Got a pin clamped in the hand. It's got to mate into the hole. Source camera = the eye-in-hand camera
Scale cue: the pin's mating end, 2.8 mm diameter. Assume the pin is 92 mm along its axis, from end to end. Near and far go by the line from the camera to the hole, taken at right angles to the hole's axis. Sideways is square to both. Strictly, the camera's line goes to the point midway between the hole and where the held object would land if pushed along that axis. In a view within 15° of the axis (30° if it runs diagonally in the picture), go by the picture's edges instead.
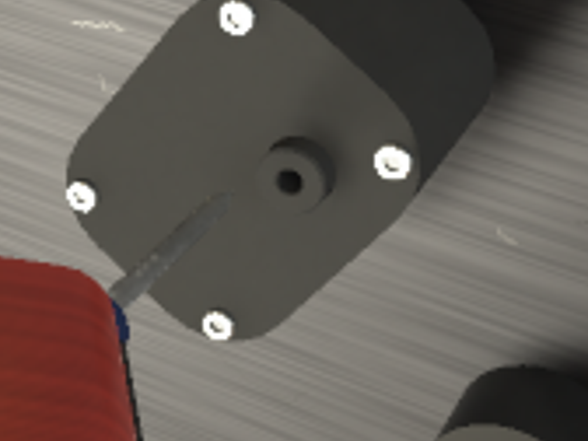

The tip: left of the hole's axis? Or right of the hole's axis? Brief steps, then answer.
Tip at (230,192), hole at (289,182)
Gap along the axis ≈ 6.7 mm
Pushed straight in, it lands at (253,168)
Its miss has a component of 36.0 px left
Scale that way ≈ 8.22 px/mm
Offset = 36.0 / 8.22 = 4.4 mm
Answer: Left
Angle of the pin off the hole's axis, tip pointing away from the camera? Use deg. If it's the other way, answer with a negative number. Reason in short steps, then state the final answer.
If it were straight, the pin would be seen about 37° from end-on
It's seen about 33° from end-on
Its rear end leans 37 - 33 = 4° toward the camera, so its tip points away from the camera
Answer: +4
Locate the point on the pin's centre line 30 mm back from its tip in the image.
(117,299)
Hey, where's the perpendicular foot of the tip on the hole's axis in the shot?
(267,207)
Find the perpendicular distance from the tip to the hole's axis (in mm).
4.8 mm
